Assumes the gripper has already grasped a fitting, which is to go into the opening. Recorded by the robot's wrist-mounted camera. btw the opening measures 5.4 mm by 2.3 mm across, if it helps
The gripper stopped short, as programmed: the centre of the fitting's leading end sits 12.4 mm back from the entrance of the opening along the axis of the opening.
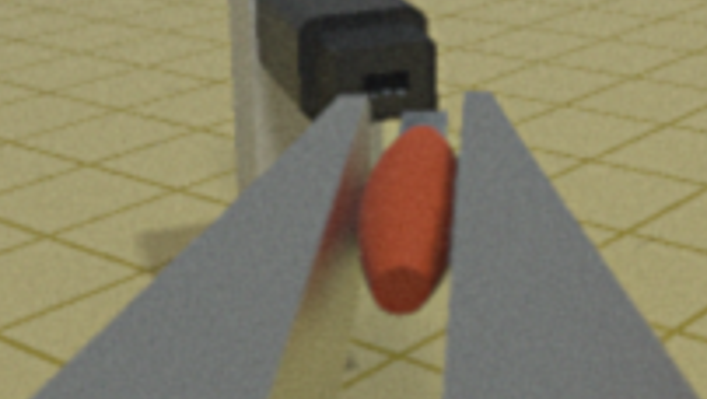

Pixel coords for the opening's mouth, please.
[386, 83]
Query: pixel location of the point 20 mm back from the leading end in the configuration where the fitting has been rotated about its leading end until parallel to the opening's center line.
[490, 176]
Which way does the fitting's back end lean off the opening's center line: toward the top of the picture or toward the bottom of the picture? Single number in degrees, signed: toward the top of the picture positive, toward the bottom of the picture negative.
-1
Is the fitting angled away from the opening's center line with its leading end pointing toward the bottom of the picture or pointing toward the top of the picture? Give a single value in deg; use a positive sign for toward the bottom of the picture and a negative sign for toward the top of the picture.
-1
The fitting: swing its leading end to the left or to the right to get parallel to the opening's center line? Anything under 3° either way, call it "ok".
Left
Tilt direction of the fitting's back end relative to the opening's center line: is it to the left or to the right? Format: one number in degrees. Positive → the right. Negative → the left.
-19
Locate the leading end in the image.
[425, 119]
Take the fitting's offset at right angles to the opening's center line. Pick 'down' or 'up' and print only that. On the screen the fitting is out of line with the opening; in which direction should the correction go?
up
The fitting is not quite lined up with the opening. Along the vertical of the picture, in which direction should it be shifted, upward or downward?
Upward
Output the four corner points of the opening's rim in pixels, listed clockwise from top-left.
[362, 75], [410, 69], [410, 90], [363, 96]
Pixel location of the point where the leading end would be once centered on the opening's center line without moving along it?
[419, 111]
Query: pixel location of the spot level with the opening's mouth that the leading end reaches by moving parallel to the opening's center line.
[393, 90]
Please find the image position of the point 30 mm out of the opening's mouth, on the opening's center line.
[474, 160]
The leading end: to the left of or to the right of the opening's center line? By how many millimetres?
1 mm right
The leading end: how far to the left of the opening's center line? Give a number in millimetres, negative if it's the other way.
-1
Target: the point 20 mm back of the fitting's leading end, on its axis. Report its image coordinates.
[416, 186]
